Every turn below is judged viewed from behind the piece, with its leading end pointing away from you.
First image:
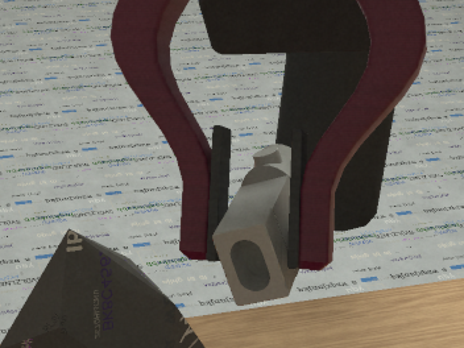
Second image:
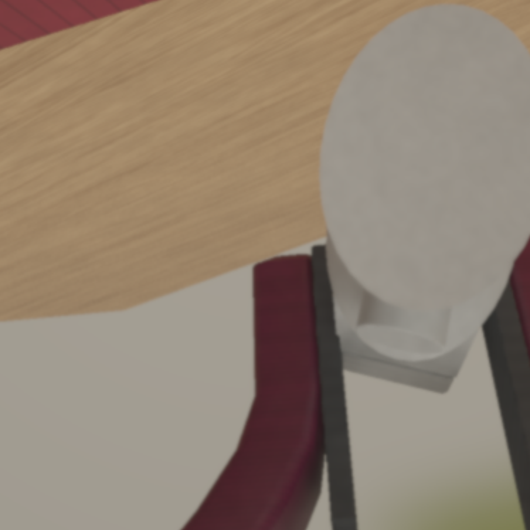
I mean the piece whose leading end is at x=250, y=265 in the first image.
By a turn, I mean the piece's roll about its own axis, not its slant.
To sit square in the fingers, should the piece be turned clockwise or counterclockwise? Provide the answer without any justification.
counterclockwise

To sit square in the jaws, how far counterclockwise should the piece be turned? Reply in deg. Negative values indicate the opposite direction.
18
